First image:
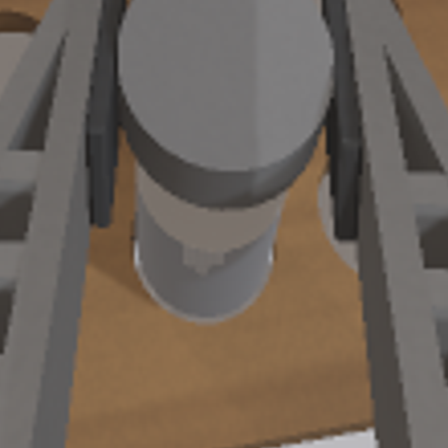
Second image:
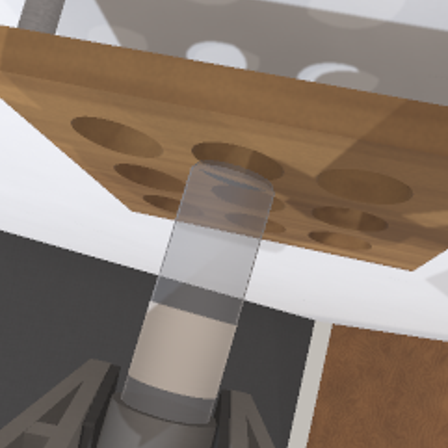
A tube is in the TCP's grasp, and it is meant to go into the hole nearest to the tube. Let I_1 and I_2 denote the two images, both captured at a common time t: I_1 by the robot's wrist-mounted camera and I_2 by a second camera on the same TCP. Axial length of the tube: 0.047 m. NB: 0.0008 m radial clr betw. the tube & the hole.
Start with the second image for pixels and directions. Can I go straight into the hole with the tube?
No. Tilt the tube's tail end 3° right and 2° towards the camera, pivoting on its tip. Shift the tube 1.0 mm away from the camera. Then push it straight in.
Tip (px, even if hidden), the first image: (202, 242)
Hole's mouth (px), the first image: (202, 238)
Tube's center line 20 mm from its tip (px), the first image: (210, 175)
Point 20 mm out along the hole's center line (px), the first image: (200, 180)
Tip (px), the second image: (234, 176)
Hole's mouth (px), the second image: (237, 162)
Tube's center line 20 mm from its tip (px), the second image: (198, 296)
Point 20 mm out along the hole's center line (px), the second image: (208, 281)
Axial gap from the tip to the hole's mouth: 2.6 mm
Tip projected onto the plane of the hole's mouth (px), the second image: (238, 160)
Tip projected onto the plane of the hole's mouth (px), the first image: (202, 249)
